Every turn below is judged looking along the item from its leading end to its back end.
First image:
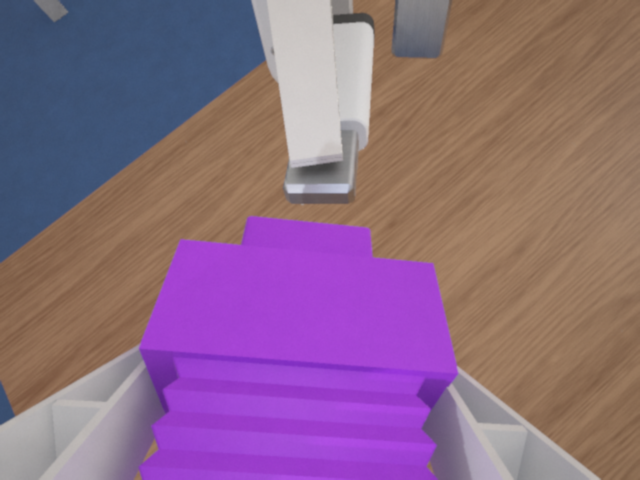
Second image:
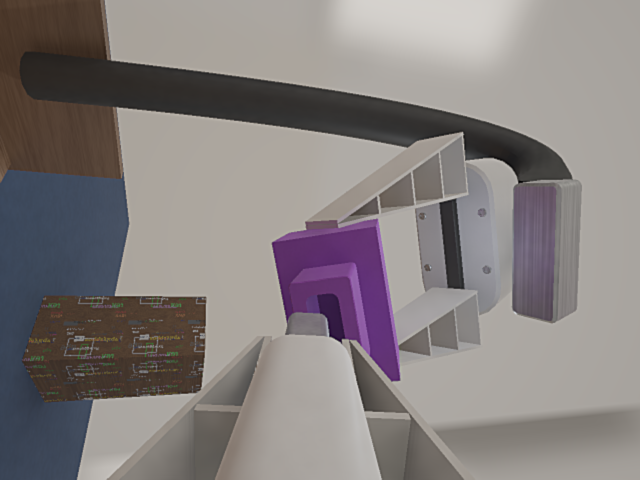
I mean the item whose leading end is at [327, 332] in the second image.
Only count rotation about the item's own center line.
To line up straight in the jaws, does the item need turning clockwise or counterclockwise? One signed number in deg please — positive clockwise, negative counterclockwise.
2
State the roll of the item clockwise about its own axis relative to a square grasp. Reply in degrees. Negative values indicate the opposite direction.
-2
